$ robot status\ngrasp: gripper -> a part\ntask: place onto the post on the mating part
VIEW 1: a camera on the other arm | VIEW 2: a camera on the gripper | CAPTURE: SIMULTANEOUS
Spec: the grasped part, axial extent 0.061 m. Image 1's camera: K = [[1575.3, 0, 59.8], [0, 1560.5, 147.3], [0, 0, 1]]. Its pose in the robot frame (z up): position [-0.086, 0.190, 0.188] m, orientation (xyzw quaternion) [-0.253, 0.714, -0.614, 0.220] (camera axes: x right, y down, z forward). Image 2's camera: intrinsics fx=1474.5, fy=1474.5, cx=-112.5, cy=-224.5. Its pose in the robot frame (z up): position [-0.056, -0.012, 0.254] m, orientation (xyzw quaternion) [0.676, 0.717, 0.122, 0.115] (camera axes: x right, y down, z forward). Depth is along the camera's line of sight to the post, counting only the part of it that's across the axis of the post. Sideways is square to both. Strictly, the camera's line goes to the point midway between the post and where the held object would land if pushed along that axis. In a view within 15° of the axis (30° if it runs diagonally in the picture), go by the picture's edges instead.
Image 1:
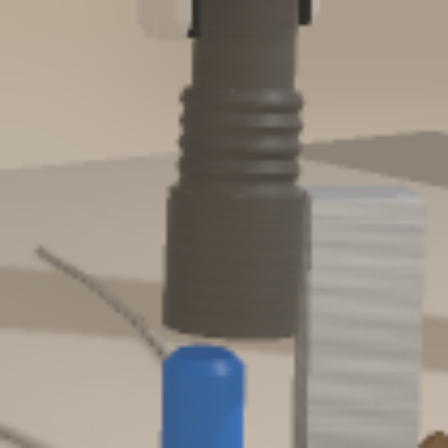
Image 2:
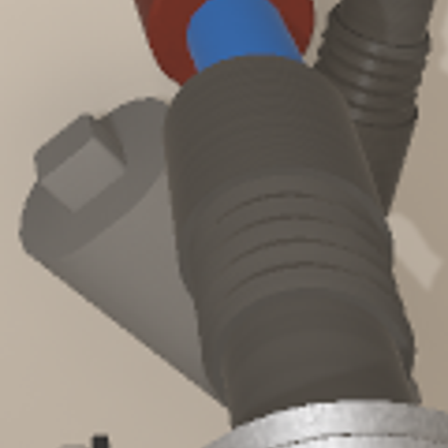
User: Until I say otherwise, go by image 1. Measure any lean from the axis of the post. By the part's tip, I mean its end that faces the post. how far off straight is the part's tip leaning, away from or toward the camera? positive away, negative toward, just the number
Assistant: -5.5°

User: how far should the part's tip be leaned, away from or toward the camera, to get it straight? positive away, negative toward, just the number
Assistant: +5.5°

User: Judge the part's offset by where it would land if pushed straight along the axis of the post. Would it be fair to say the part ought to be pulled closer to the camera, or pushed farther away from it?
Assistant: pulled

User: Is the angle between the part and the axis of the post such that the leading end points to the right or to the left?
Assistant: left

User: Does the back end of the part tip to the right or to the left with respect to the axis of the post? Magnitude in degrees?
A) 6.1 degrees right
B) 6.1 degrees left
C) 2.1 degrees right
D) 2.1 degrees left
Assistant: C
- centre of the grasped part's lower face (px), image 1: (230, 328)
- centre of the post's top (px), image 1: (203, 353)
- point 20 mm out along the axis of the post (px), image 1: (204, 197)
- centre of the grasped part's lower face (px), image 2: (256, 133)
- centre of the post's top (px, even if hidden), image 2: (280, 135)
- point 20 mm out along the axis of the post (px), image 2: (341, 270)
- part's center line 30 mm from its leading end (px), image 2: (309, 363)
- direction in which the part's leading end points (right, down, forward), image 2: [0.10, -0.34, 0.93]
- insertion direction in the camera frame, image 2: [0.00, -0.33, 0.94]
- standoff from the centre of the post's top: 2.9 mm
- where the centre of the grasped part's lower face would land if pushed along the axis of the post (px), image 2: (249, 116)
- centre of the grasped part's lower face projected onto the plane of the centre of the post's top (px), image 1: (230, 350)
